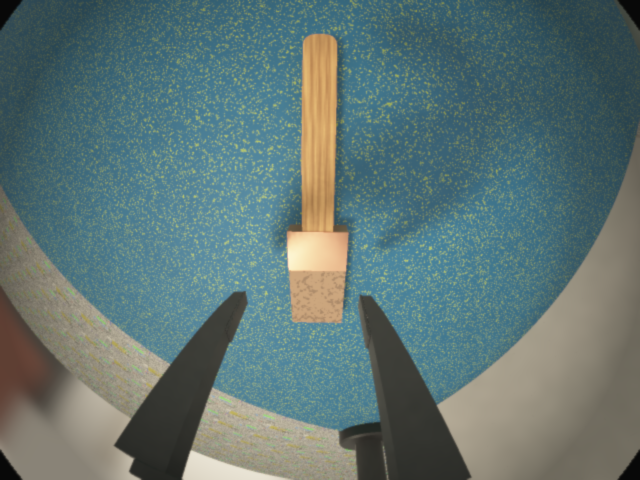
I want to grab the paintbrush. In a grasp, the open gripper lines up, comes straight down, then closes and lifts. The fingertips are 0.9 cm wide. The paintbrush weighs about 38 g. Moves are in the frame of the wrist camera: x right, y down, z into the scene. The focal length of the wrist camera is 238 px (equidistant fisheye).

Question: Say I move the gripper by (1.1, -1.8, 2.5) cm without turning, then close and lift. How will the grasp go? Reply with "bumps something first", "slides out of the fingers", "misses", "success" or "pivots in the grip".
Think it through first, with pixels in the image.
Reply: Open fingertips: (274, 261) and (369, 263)
Their height above the table: 1.0 cm
Way in: clear.
The fingers overlap it by 0.3 cm from their tips.
Width at the pads: 3.5 cm
Once gripped, the pads press on it head-on.
Weight: about 38 g
Center of mass: (318, 216), 2.9 cm horizontally from the middle of where it's gripped
The pads can hold that.
Answer: success

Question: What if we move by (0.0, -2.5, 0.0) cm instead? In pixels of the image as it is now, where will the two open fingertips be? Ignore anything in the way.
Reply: (245, 251) and (359, 254)
